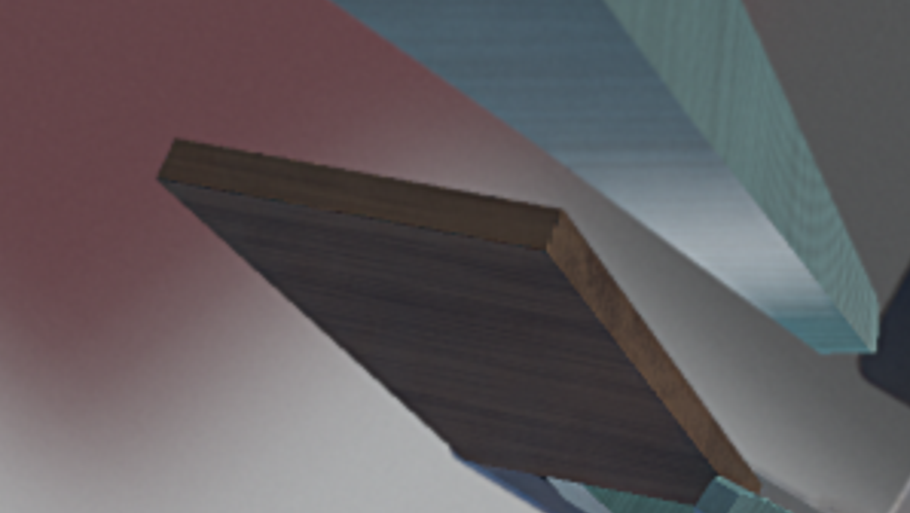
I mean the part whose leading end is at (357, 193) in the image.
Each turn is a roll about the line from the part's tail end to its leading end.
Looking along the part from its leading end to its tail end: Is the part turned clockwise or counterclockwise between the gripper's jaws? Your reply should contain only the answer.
Counterclockwise

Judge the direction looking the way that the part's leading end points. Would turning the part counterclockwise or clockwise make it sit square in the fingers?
Counterclockwise

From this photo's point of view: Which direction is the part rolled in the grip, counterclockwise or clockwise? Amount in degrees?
18° counterclockwise

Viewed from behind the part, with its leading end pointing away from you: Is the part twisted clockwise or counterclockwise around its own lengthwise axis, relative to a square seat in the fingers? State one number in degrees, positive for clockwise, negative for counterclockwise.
18

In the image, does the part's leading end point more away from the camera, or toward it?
Toward
